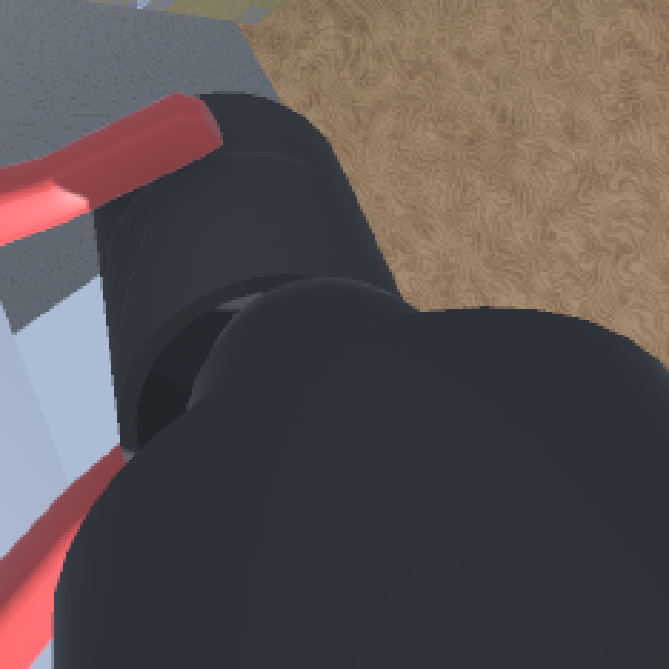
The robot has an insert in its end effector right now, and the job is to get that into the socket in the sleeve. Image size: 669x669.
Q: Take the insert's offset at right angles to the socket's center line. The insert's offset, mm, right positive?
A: 4.5 mm

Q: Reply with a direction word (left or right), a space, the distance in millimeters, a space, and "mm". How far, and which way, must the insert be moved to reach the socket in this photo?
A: left 4.5 mm

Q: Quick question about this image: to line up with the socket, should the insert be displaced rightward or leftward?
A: It should be displaced leftward.

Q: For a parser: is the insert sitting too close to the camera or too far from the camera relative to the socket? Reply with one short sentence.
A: It is too close to the camera.

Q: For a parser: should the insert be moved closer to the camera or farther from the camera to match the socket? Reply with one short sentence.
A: It should be moved farther from the camera.

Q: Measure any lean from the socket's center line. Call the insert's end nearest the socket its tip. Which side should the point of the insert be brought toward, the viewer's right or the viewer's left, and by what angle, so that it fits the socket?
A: The viewer's left, 2°

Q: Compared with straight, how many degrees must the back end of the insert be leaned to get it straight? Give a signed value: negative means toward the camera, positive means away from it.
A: +2°
